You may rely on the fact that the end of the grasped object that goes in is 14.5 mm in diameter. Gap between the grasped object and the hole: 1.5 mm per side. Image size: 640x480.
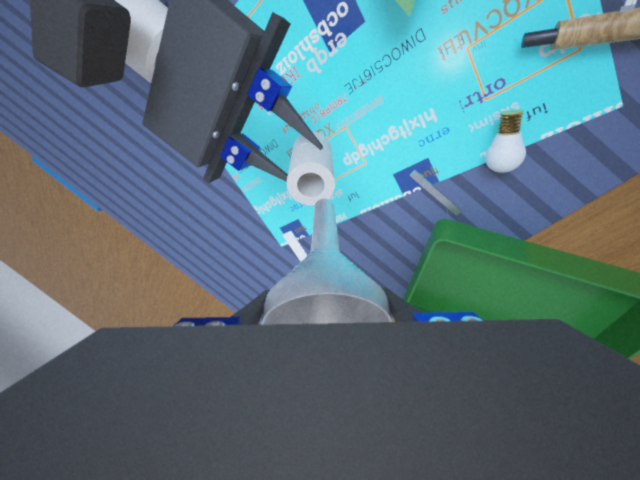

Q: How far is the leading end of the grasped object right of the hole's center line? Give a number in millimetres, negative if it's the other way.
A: 8

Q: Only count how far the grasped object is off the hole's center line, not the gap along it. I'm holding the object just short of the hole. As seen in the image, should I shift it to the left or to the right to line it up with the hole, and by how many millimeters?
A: To the left, 8 mm

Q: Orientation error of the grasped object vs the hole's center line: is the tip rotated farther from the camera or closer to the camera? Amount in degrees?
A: closer, 1 degree

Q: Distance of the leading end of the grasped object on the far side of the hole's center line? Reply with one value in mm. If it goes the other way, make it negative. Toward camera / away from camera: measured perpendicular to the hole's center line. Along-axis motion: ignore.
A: 4

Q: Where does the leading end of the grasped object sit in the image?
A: (324, 206)

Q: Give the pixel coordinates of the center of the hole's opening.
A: (310, 185)

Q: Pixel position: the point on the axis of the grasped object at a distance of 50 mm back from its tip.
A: (325, 270)

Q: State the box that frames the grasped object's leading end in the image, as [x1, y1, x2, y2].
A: [314, 198, 334, 214]

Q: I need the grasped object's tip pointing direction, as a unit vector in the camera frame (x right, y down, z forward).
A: [0.00, -0.67, 0.74]

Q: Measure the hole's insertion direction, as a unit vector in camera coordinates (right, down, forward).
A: [0.00, -0.66, 0.75]

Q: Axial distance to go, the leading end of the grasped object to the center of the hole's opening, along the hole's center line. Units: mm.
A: 18 mm

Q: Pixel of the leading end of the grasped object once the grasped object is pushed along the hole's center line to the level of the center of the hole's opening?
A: (324, 191)

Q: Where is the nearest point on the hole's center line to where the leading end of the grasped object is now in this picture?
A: (310, 200)
